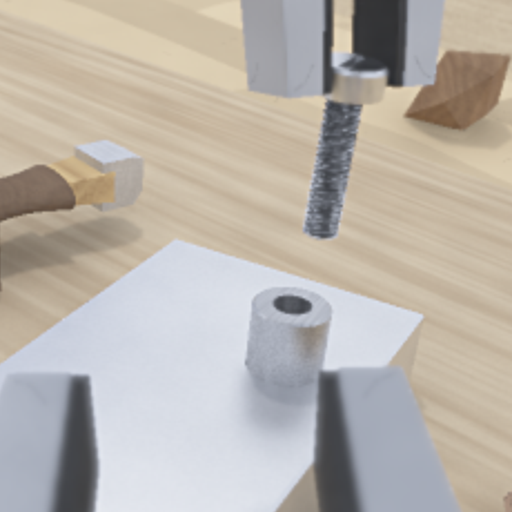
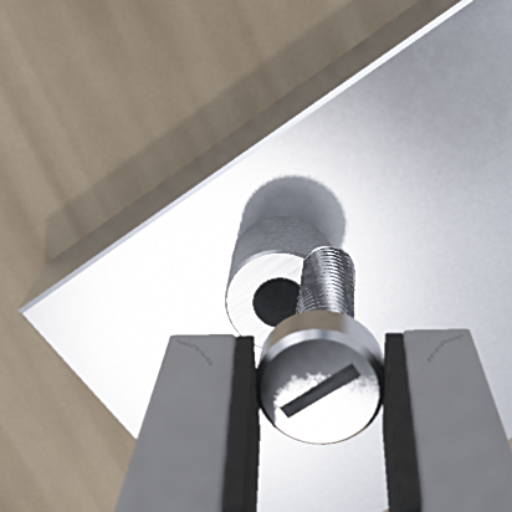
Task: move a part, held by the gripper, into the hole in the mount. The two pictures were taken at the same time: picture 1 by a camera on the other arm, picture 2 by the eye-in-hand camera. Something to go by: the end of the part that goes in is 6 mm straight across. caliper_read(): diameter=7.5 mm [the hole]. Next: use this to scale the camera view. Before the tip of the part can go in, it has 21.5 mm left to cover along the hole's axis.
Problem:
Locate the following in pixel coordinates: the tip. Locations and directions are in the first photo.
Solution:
x=319, y=233
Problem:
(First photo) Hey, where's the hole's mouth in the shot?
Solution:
x=292, y=304
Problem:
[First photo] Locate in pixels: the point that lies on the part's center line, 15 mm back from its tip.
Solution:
x=336, y=144
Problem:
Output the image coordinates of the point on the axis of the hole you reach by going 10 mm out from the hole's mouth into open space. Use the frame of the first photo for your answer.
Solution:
x=299, y=256
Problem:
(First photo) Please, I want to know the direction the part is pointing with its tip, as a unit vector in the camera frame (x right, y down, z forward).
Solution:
[-0.12, 0.84, 0.52]
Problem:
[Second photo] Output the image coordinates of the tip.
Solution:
x=328, y=269
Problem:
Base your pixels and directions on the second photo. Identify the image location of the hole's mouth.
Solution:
x=280, y=303
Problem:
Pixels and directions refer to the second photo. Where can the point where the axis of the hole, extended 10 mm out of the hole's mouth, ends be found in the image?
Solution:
x=278, y=336
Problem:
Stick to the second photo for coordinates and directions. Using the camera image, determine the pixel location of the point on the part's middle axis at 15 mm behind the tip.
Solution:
x=324, y=328
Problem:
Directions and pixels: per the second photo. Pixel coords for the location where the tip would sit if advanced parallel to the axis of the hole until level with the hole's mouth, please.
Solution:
x=326, y=204
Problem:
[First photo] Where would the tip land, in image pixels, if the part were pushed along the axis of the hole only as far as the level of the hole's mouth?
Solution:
x=302, y=347
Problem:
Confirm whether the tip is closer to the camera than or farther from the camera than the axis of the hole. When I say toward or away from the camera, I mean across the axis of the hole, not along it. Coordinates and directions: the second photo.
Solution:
closer
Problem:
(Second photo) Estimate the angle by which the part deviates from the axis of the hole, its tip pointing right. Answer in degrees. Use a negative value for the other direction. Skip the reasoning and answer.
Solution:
2
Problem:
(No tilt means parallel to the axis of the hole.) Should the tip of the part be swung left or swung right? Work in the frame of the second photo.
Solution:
It should be swung left.
